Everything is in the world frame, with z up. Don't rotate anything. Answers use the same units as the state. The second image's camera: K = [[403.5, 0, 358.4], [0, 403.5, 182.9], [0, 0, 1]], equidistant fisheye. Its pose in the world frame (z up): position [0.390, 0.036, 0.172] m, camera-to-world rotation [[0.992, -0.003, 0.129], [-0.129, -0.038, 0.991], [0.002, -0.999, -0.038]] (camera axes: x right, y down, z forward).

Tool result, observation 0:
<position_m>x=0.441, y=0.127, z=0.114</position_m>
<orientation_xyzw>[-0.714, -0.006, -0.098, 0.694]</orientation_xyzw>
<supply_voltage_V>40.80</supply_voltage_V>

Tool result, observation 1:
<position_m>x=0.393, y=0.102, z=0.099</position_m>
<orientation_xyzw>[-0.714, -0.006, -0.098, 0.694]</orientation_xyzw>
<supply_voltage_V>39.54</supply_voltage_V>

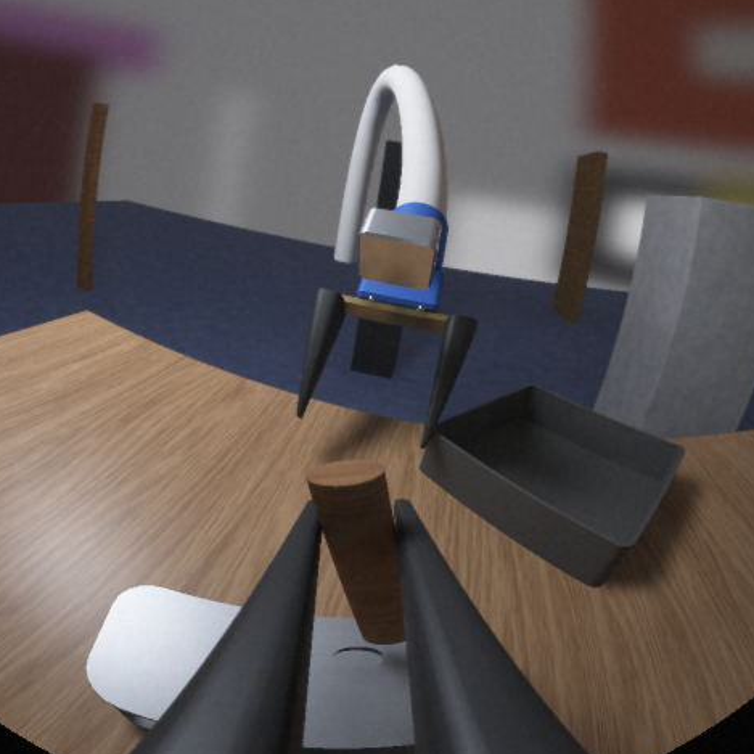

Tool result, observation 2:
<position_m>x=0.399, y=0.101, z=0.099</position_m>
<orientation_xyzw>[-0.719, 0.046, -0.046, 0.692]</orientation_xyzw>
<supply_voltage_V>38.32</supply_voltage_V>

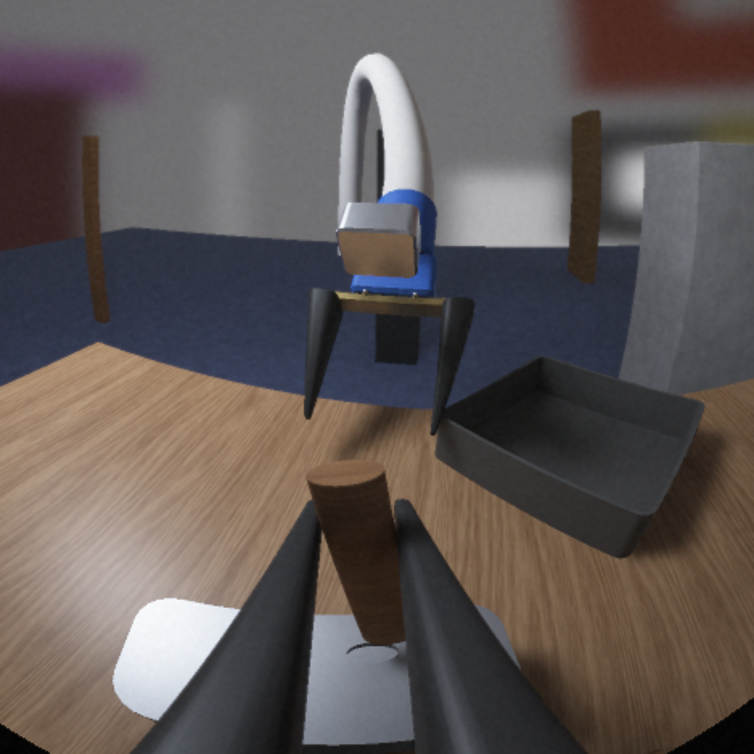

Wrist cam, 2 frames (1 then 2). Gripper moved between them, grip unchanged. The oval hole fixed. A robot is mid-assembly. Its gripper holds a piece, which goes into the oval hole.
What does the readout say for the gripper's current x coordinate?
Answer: 0.399 m
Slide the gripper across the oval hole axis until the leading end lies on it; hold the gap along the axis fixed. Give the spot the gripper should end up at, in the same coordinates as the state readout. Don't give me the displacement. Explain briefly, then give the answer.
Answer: Now at x=0.399, y=0.101, z=0.099
Move by x=-0.004, y=-0.002, z=0.000
x: 0.399 - 0.004 = 0.395
y: 0.101 - 0.002 = 0.099
z: 0.099 + 0.000 = 0.099
Final answer: x=0.395, y=0.099, z=0.099
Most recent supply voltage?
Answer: 38.32 V
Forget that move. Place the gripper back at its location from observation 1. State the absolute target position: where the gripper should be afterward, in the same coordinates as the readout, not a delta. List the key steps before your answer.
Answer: Now at x=0.399, y=0.101, z=0.099
Move by x=-0.006, y=0.001, z=0.000
x: 0.399 - 0.006 = 0.393
y: 0.101 + 0.001 = 0.102
z: 0.099 + 0.000 = 0.099
Final answer: x=0.393, y=0.102, z=0.099
